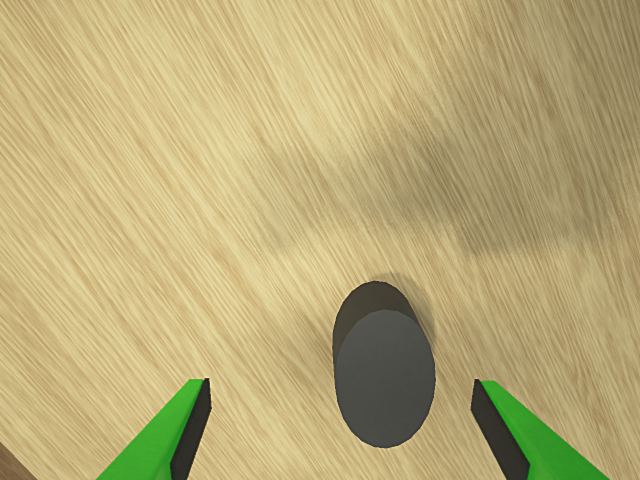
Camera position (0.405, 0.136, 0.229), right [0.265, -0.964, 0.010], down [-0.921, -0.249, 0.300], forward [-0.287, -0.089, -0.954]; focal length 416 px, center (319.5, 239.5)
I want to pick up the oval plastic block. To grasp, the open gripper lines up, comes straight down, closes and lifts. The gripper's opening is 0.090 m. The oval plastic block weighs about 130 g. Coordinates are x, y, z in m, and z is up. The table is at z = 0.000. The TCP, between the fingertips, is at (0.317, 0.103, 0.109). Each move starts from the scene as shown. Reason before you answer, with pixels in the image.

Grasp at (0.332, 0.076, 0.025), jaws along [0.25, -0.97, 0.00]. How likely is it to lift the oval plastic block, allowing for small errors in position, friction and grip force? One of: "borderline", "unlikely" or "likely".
Open fingertips: (304, 277) and (473, 278)
Their height above the table: 0.025 m
Way in: clear.
Between the pads: nothing. They close 0.006 m to the side of it.
Answer: unlikely

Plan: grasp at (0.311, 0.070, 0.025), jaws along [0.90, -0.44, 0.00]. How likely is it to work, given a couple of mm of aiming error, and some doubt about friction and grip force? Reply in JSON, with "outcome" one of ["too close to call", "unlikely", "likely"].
Open fingertips: (332, 369) and (447, 258)
Their height above the table: 0.025 m
Way in: a finger hits the oval plastic block at (334, 384).
Answer: {"outcome": "unlikely"}

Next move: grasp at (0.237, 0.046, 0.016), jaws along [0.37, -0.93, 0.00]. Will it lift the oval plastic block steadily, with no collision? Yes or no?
Open fingertips: (312, 428) and (456, 414)
Their height above the table: 0.016 m
Way in: clear.
The fingers overlap it by 0.021 m from their tips.
They meet a corner or a slope.
That's too steep for friction to hold.
Answer: No

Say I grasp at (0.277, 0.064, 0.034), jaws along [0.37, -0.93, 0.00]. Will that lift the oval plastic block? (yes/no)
Open fingertips: (300, 388) and (463, 372)
Their height above the table: 0.034 m
Way in: clear.
The fingers overlap it by 0.004 m from their tips.
Width at the pads: 0.054 m
Once gripped, the pads press on it head-on.
Weight: about 130 g
Center of mass: (380, 363), 0.000 m horizontally from the middle of where it's gripped
The pads can hold that.
Answer: yes

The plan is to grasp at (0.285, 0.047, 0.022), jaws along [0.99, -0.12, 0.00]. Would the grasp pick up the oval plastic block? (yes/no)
Open fingertips: (377, 420) and (446, 295)
Their height above the table: 0.022 m
Way in: a finger hits the oval plastic block at (371, 438).
Answer: no

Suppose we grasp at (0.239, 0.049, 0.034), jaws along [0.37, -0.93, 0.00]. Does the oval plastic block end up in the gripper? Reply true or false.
Open fingertips: (309, 447) and (464, 431)
Their height above the table: 0.034 m
Way in: clear.
The fingers overlap it by 0.004 m from their tips.
They meet a corner or a slope.
That's too steep for friction to hold.
Answer: false
